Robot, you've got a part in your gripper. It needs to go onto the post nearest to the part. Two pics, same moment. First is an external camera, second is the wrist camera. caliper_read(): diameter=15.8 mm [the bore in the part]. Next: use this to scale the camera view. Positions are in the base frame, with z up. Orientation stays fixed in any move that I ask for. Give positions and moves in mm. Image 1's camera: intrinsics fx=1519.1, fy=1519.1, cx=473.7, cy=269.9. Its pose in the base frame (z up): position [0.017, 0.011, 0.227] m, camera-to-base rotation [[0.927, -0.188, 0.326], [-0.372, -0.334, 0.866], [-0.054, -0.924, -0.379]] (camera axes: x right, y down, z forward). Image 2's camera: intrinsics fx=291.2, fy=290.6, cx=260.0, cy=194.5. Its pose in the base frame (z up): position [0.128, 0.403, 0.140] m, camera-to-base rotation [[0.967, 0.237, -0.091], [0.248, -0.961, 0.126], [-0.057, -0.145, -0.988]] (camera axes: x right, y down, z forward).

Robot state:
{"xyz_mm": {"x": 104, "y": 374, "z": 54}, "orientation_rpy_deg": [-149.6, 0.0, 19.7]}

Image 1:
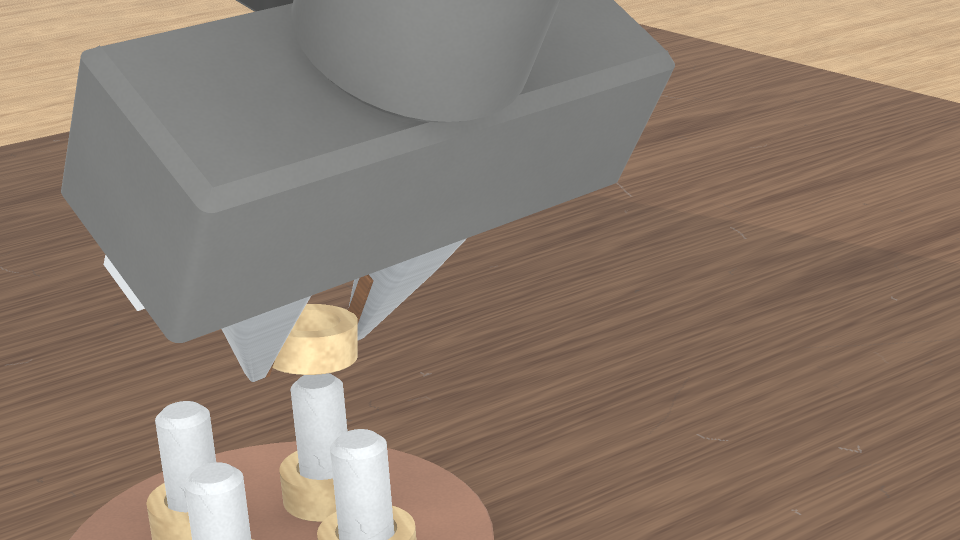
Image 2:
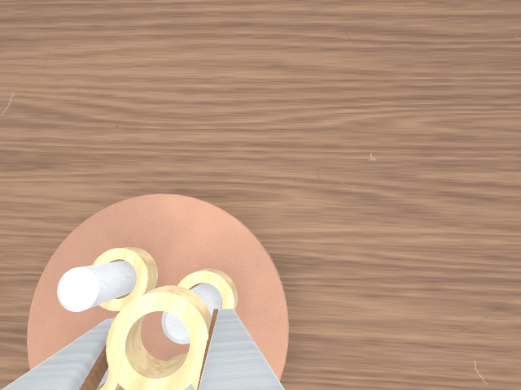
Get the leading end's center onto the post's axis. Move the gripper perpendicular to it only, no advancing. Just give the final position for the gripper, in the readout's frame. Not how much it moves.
{"x": 105, "y": 375, "z": 54}
